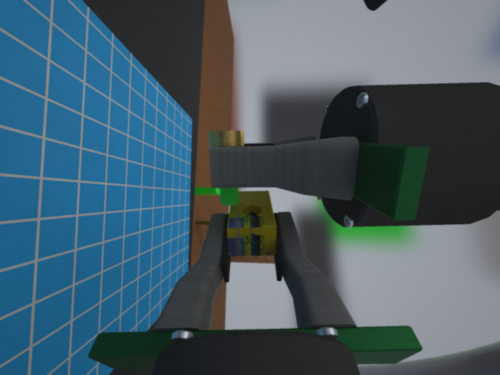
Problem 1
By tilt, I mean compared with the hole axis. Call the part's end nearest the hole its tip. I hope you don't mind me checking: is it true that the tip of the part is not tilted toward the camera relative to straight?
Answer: No
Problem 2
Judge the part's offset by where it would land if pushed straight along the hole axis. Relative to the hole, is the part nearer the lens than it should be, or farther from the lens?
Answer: Farther
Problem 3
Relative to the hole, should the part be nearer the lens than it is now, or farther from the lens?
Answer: Nearer
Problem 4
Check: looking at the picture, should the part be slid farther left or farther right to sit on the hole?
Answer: Farther right
